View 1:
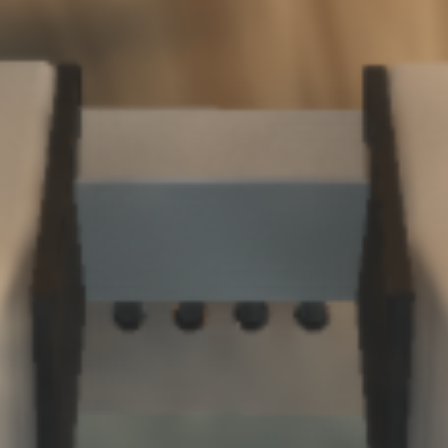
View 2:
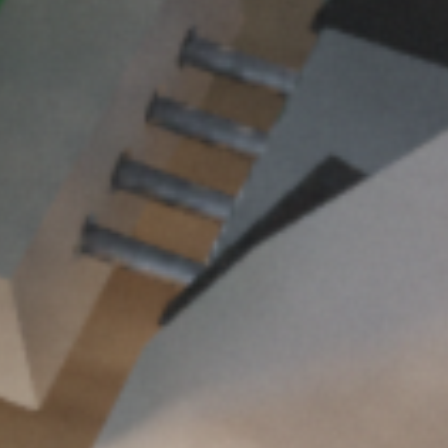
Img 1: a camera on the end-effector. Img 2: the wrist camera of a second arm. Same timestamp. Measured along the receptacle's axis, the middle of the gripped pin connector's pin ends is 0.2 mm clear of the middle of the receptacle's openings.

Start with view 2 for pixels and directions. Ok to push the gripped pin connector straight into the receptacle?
Yes. It's lined up and straight, so slide it straight in.
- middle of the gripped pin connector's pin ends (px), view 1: (220, 311)
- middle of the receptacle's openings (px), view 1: (220, 314)
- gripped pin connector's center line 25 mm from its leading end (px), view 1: (221, 161)
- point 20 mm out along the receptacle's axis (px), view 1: (221, 198)
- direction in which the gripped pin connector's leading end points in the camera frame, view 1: [0.00, 0.67, 0.74]
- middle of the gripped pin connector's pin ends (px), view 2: (140, 141)
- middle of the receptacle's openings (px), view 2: (137, 139)
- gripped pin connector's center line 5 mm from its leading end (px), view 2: (213, 167)
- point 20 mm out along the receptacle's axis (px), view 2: (436, 244)
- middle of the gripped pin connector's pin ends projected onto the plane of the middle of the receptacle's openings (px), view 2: (137, 141)
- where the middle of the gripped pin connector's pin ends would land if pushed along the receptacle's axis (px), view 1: (220, 311)
